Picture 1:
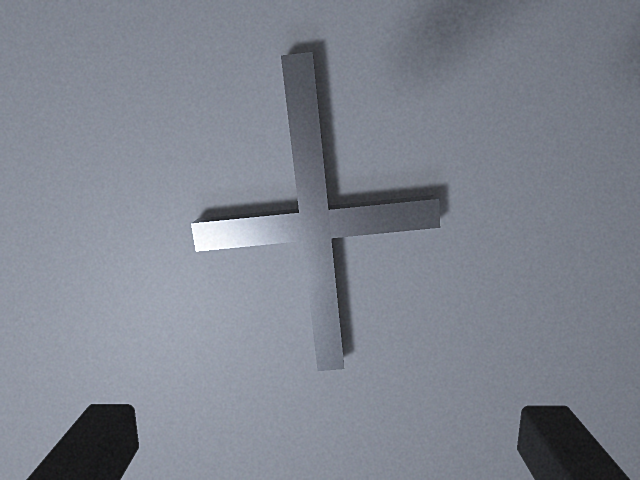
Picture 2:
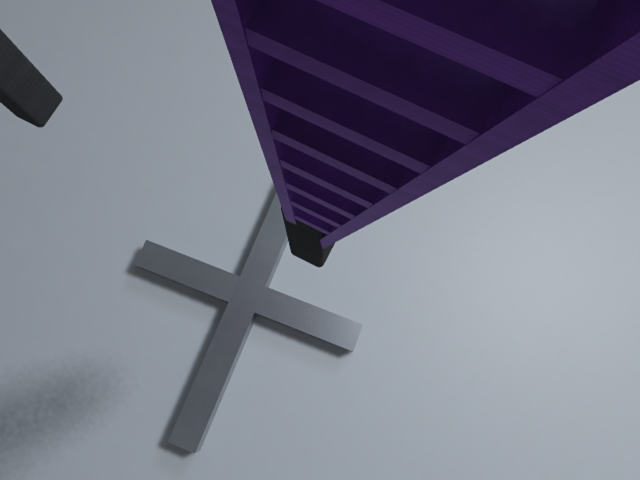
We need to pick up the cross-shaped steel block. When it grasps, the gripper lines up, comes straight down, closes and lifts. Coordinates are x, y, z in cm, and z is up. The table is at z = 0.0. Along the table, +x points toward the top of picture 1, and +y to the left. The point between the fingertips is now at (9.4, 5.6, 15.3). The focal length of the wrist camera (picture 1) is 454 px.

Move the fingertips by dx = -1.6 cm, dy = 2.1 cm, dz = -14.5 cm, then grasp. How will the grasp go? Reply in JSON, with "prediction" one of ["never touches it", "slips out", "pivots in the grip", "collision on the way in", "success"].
{"prediction": "success"}

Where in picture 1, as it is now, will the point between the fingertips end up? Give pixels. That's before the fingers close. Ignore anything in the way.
(285, 270)

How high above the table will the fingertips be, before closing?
0.8 cm
